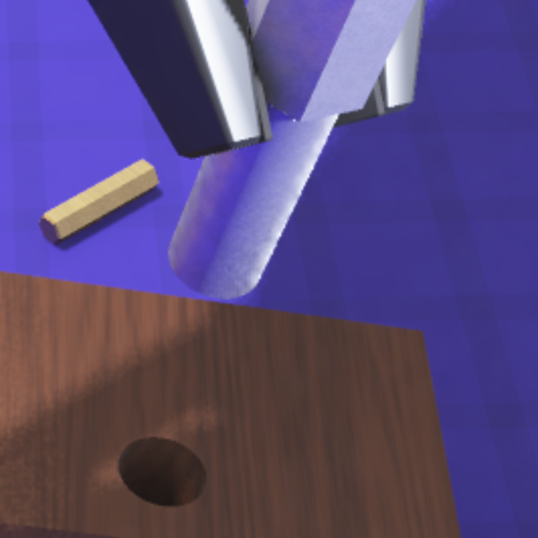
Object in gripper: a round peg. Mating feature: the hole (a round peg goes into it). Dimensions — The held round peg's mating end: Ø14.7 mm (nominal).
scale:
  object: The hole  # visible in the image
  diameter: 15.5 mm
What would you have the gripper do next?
Swing the round peg's tail end 3 degrees left and 7 degrees to the far side, pivoting on its tip. Shift the round peg 0.35 cm right and 0.42 cm to the near side. Then push it straight in.
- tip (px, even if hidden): (211, 268)
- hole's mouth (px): (162, 471)
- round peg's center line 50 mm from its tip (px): (318, 26)
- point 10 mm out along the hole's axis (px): (176, 432)
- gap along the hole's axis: 4.21 cm
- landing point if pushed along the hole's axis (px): (149, 447)
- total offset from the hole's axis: 0.55 cm
